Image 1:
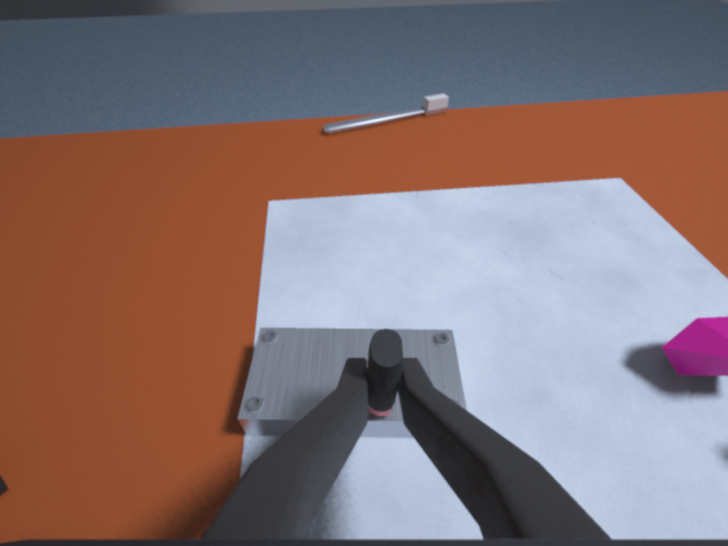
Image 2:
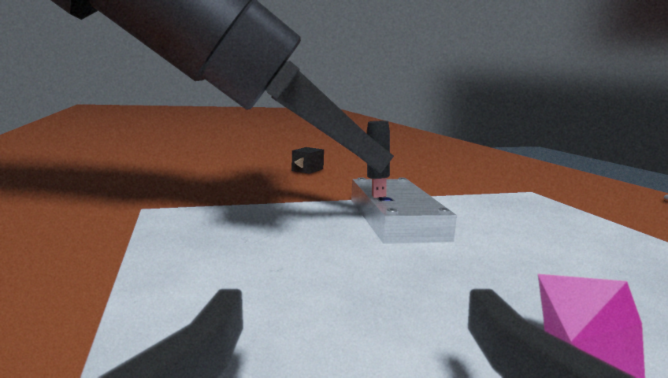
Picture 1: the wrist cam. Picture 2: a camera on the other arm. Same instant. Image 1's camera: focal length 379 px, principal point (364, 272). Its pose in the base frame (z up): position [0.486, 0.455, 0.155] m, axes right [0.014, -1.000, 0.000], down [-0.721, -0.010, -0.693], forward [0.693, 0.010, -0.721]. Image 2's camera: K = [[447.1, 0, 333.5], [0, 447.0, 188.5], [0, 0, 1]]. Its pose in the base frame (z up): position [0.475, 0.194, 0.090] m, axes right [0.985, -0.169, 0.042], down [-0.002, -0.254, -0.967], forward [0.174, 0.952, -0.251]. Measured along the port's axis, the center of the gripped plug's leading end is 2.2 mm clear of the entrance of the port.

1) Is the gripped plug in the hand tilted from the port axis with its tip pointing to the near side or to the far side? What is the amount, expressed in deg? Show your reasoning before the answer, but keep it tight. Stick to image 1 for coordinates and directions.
If it were straight, the gripped plug would be seen about 25° from end-on
It's seen about 20° from end-on
Its back end leans 25 - 20 = 5° to the near side, so its tip points to the far side
Answer: 5° to the far side
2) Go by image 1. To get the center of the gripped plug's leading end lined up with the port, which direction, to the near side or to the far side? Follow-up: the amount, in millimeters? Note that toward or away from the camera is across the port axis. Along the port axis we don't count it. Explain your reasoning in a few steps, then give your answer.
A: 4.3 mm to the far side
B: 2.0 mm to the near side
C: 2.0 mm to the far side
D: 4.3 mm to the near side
Image 1: tip at (379, 405), port at (379, 396)
Image 2: tip at (378, 195), port at (385, 199)
Let g be the gap along the axis, d the offset away from image 1's camera, and s the offset to the right in image 1
s ≈ 0.1 mm
In image 1 it looks -2.9 mm out along the axis: 0.44 g + 0.9 d = -2.9
In image 2 it looks 1.8 mm out along the axis: 0.96 g + 0.06 d - 0.26 s = 1.8
Solving: g = 2.2 mm, d = -4.3 mm
Answer: A
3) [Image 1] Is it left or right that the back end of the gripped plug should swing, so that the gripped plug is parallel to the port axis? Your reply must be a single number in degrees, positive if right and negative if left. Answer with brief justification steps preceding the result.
Tip at (379, 405)
30 mm back along its center line: (383, 370)
If it were straight, that would be at (381, 363)
The difference has a component of 2.4 px right
At about 3.17 px/mm, that's 2.4 / 3.17 = 0.8 mm
Its back end leans asin(0.8 / 30) = 2° that way, so its tip points left
Answer: -2
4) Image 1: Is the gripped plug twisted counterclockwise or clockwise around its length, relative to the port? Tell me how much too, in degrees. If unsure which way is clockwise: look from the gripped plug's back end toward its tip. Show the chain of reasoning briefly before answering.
Across its tip, its midline runs from (369, 405) to (388, 405)
Matched to the port, that would run from (369, 404) to (388, 405)
So it's rolled about 1° counterclockwise
Answer: 1° counterclockwise
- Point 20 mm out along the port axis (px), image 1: (381, 370)
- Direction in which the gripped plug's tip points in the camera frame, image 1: [-0.02, 0.63, 0.77]
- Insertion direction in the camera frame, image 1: [0.00, 0.69, 0.72]
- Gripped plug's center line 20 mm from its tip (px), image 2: (378, 163)
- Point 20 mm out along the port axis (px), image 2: (387, 167)
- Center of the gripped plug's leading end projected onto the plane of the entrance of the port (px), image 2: (378, 199)
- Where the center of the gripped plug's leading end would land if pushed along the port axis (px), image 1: (378, 407)
